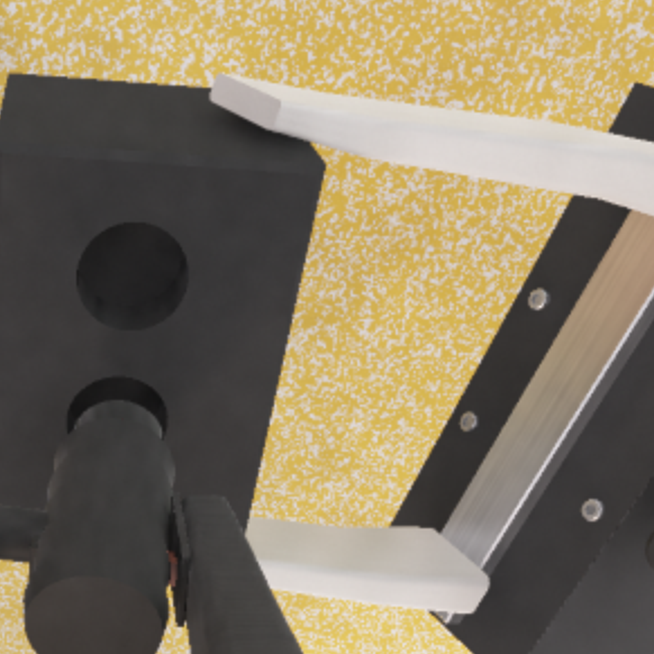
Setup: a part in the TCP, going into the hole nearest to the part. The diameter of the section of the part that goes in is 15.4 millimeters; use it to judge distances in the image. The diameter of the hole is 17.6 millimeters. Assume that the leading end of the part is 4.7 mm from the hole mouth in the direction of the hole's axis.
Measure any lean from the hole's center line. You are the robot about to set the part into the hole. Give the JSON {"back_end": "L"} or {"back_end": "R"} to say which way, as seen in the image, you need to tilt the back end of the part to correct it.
{"back_end": "R"}
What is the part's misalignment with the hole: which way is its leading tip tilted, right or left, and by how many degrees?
Right, 6 degrees
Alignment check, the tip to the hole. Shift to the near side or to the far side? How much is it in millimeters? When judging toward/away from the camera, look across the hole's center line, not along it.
0 mm
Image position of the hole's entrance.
(117, 422)
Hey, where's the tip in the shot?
(118, 438)
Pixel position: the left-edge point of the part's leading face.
(75, 440)
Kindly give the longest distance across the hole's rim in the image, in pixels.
102
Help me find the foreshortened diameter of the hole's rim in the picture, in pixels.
88
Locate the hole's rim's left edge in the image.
(66, 427)
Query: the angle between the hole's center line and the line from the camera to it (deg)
30
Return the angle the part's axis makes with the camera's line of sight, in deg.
31
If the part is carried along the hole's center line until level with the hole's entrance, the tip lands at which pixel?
(116, 424)
